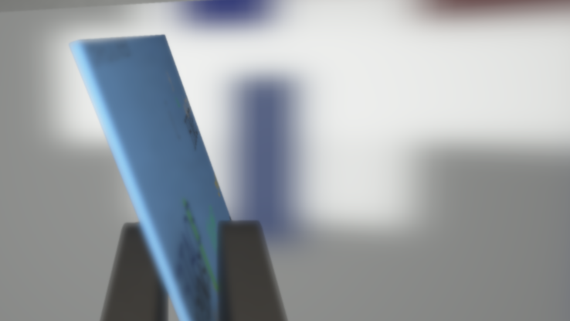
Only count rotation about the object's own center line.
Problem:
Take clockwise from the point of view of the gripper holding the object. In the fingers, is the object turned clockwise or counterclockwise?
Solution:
counterclockwise
